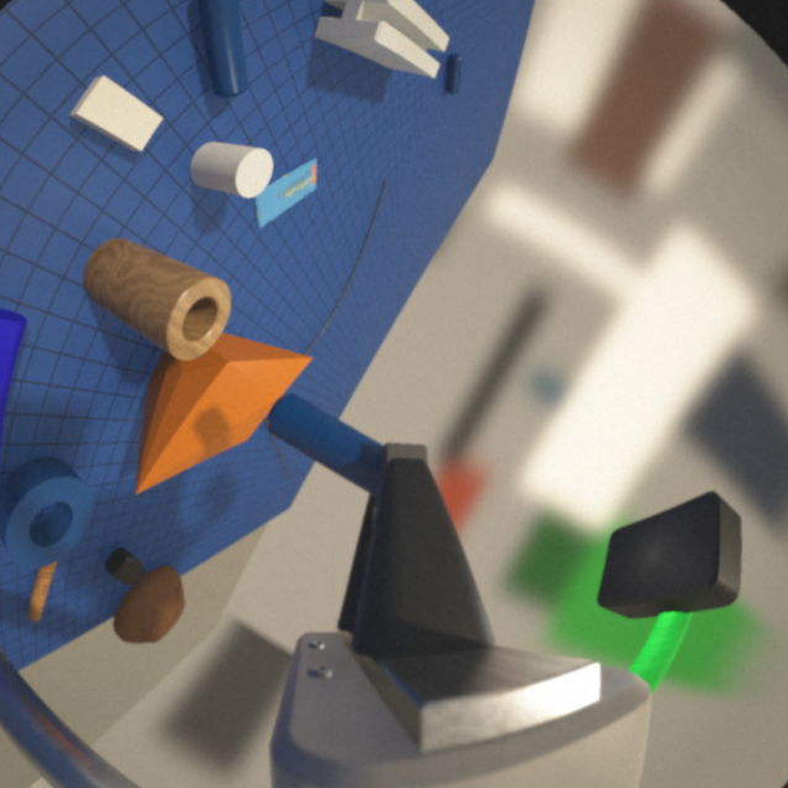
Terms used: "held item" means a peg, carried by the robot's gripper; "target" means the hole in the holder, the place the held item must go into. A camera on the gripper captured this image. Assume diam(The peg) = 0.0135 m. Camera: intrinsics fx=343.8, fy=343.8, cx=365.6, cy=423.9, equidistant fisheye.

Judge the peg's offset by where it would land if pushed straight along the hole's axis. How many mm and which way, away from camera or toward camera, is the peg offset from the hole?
11 mm away from the camera.
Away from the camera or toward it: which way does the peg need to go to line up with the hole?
toward
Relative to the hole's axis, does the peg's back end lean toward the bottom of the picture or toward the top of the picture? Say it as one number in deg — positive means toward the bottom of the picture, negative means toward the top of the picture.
0
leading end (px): (276,410)
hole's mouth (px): (201,320)
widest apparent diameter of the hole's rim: 49 px
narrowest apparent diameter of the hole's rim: 29 px
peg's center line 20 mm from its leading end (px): (334,444)
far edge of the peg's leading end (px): (281,411)
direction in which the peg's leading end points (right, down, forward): [-0.86, -0.49, 0.11]
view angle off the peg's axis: 70 deg
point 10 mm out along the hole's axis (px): (224,333)
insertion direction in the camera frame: [-0.86, -0.49, 0.11]
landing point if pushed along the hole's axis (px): (199,362)
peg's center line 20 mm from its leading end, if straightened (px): (334,444)
